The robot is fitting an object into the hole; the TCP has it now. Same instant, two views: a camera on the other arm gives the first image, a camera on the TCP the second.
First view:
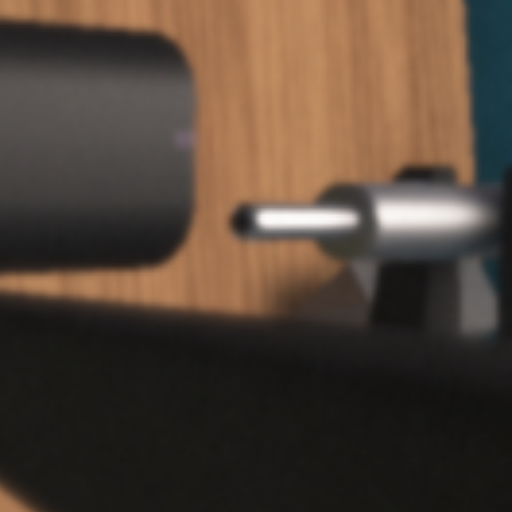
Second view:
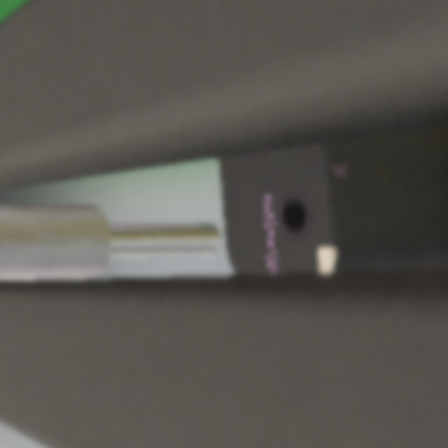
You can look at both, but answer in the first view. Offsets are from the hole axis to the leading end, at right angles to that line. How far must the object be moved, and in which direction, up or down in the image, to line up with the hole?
3 mm up
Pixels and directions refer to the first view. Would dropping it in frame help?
No
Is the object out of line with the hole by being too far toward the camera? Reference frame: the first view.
Yes
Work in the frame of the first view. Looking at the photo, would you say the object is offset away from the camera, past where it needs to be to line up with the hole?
No
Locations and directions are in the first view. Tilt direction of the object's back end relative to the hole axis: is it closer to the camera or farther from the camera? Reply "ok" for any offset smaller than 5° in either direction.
ok
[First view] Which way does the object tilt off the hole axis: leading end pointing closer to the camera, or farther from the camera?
closer
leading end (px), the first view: (240, 222)
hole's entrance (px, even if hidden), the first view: (119, 195)
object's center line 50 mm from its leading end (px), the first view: (497, 221)
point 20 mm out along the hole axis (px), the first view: (256, 195)
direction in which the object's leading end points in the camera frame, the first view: [-0.76, -0.01, -0.65]
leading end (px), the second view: (214, 238)
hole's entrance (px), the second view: (294, 215)
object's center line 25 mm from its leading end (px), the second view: (41, 241)
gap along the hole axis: 15 mm
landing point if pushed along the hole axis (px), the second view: (309, 230)
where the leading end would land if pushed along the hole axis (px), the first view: (135, 224)
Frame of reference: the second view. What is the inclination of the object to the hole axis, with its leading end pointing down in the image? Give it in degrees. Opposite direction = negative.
3.4
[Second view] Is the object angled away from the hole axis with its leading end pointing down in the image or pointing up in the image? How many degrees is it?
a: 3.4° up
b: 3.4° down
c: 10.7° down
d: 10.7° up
b
